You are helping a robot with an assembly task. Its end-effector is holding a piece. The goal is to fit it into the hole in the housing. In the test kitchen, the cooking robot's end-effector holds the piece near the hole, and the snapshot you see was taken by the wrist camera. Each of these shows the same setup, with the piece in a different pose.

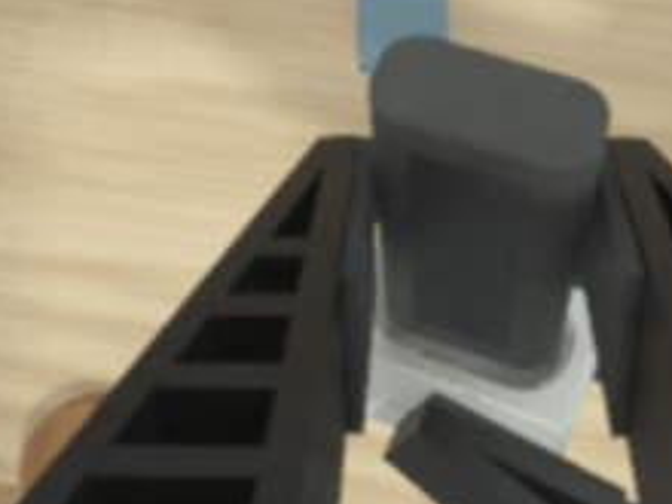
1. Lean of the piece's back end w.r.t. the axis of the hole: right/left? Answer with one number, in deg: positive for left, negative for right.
0.0
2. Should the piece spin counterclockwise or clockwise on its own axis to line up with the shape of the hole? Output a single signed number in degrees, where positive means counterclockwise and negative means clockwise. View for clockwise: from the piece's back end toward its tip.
-2.2
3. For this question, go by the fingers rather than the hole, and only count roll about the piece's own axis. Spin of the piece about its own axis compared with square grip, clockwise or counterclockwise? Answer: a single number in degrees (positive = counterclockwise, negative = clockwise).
-19.7
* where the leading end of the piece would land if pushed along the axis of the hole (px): (473, 321)
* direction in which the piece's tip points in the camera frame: [0.00, 0.50, 0.87]
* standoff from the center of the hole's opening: 2 mm

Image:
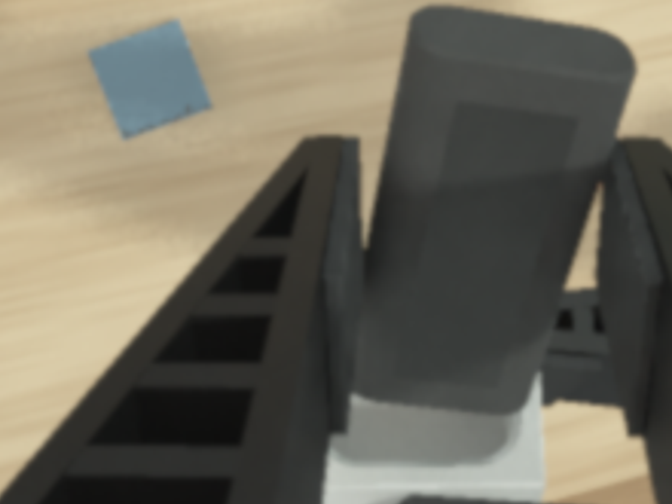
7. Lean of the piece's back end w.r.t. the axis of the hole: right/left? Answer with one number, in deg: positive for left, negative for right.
-10.9
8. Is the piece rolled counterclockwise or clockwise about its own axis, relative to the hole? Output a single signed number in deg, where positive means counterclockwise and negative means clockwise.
-1.4
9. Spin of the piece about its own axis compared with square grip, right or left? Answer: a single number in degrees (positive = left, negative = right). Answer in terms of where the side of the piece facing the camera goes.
-2.5
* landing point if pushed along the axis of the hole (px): (434, 405)
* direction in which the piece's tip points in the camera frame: [-0.18, 0.79, 0.59]
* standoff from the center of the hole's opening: 10 mm

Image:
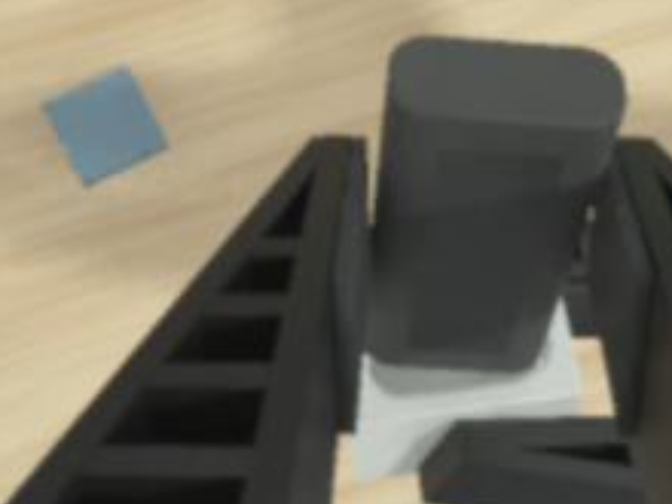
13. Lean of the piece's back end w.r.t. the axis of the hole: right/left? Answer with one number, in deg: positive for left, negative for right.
-5.7
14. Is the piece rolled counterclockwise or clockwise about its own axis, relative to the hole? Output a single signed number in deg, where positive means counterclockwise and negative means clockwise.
-9.0
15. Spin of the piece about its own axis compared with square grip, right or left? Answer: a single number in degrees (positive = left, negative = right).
-0.3
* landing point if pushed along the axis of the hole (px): (449, 371)
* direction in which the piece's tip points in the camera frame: [-0.10, 0.59, 0.80]
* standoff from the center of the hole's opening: 12 mm

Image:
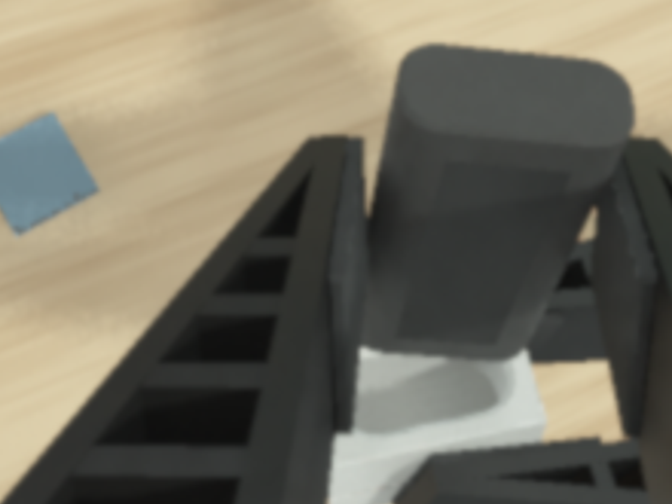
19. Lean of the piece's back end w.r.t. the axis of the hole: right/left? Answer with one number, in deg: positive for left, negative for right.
-6.5
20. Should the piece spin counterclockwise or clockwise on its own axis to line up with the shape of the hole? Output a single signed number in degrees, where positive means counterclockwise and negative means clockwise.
14.1
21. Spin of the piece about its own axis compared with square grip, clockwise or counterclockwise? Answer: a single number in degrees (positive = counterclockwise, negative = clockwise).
0.2
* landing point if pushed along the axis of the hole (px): (432, 390)
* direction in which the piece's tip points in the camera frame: [-0.15, 0.53, 0.84]
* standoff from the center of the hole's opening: 23 mm

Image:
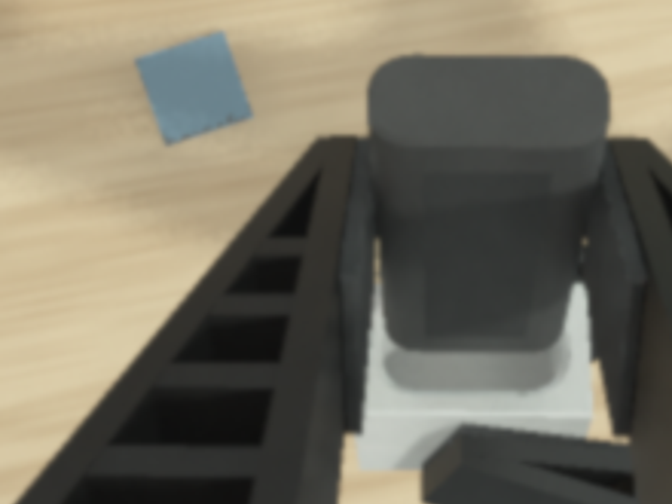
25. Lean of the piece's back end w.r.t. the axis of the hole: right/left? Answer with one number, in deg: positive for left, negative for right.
0.0
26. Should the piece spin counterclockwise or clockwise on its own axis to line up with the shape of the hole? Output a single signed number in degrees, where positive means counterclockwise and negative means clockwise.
0.0
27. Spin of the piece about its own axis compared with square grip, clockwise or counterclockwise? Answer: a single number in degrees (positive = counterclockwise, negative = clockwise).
0.0
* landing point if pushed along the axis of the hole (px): (471, 346)
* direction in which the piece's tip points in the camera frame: [0.00, 0.50, 0.87]
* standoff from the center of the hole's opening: 10 mm

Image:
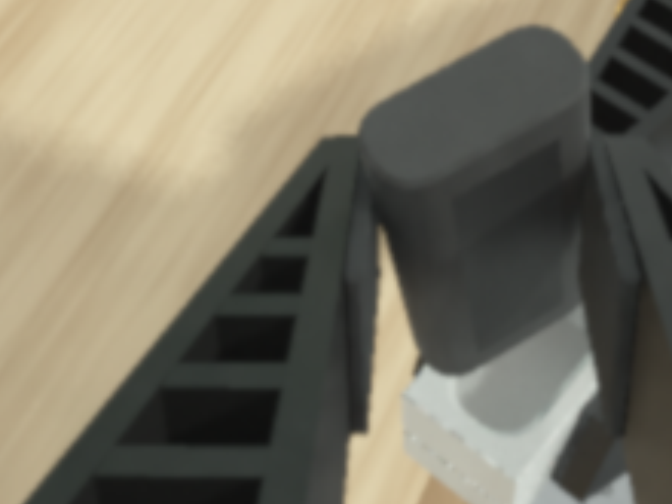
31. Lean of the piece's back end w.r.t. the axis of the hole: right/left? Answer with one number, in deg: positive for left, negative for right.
5.3
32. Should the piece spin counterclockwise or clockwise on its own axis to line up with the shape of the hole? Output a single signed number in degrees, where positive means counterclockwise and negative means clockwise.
20.1
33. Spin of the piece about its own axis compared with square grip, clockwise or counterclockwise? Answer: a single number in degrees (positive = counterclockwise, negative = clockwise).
31.2
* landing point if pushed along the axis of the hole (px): (495, 344)
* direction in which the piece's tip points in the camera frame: [0.10, 0.48, 0.87]
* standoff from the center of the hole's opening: 10 mm

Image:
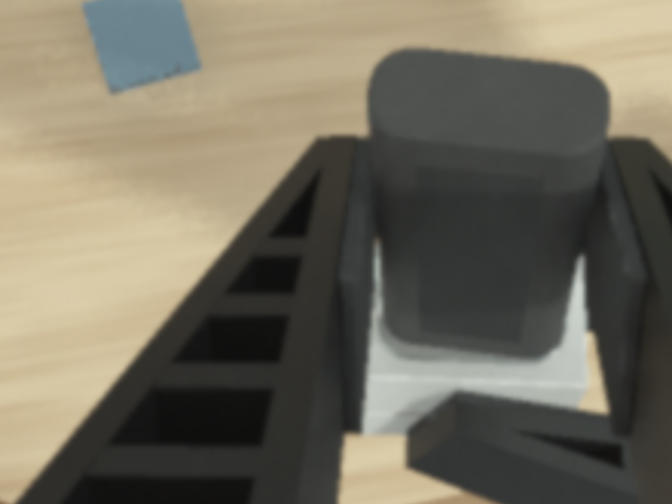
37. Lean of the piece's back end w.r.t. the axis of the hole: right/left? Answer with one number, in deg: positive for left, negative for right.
5.3
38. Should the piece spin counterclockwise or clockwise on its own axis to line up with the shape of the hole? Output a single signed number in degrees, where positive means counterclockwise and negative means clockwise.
7.2
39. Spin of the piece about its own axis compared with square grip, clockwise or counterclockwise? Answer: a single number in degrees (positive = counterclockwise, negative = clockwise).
-7.2
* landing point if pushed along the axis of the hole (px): (468, 334)
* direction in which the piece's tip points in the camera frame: [0.00, 0.50, 0.87]
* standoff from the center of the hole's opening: 6 mm

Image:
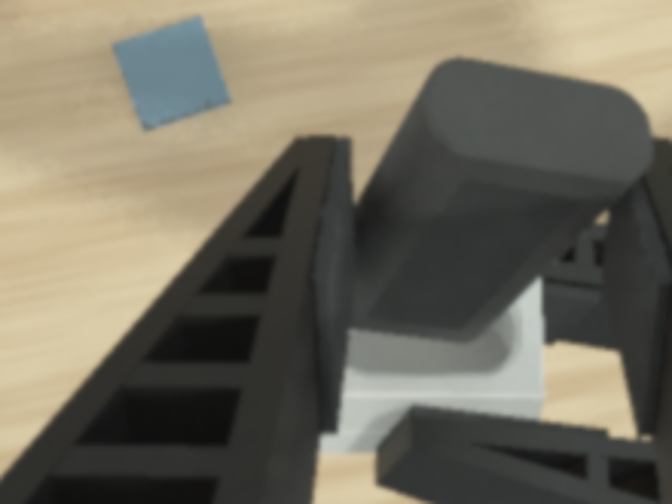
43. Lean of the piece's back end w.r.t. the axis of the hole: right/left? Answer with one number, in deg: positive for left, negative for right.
-17.3
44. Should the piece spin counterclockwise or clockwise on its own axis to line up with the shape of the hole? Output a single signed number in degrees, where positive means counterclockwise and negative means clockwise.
0.0
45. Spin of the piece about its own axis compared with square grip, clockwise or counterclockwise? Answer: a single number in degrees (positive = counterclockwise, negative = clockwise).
-0.6
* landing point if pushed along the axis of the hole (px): (404, 325)
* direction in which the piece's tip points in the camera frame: [-0.29, 0.41, 0.86]
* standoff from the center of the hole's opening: 8 mm
